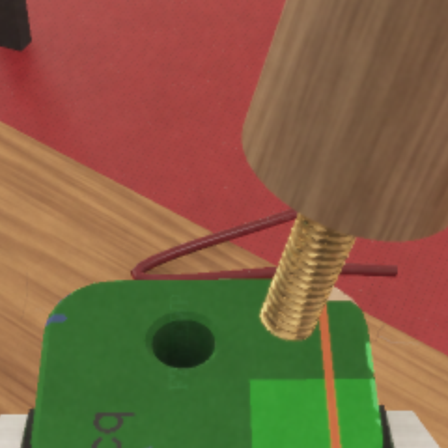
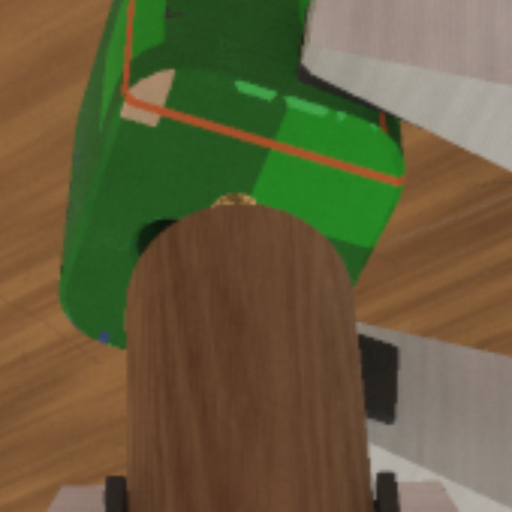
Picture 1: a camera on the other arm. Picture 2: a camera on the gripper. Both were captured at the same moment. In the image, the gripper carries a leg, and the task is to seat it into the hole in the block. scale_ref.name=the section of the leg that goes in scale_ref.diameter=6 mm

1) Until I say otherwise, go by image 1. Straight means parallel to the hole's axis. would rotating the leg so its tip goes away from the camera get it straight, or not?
yes
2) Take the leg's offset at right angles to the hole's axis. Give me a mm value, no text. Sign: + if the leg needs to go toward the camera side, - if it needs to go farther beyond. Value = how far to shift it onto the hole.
-3.2
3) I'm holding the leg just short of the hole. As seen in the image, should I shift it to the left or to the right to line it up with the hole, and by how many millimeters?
To the left, 11.1 mm
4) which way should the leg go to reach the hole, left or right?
left
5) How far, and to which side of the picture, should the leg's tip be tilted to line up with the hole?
14° to the right
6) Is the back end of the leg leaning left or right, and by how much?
Right, 14°
